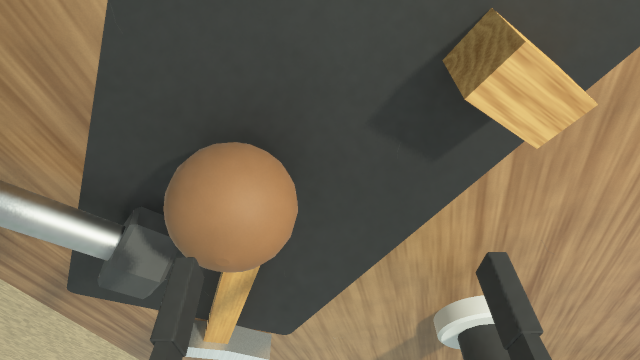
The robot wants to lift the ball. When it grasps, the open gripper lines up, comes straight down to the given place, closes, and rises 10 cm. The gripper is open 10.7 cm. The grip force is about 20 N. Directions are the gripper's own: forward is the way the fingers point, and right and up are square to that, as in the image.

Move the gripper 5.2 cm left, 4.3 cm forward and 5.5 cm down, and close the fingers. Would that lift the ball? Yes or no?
No

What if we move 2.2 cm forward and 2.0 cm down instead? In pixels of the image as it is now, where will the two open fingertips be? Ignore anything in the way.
(220, 248) and (449, 244)

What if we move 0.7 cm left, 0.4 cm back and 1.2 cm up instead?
(170, 258) and (475, 253)

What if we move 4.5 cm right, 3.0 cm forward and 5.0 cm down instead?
(317, 267) and (513, 263)

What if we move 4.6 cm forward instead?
(221, 182) and (447, 179)

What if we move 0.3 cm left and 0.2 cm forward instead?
(193, 262) and (470, 258)

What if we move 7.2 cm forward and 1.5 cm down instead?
(235, 167) and (427, 164)

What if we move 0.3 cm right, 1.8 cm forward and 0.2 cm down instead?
(218, 232) and (470, 228)

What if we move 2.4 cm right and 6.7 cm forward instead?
(276, 151) and (482, 149)
